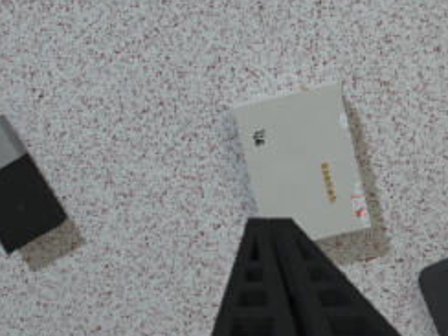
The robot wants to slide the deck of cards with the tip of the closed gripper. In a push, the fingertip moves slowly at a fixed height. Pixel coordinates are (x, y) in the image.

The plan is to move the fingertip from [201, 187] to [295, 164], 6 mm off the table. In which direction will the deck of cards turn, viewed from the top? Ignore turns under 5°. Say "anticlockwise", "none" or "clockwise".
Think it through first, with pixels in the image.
In the image, it goes mostly right.
The center of mass is at [300, 164].
The push's line passes through the center of mass.
Pushing right, through the center of mass, slides it with almost no turn.
Answer: none
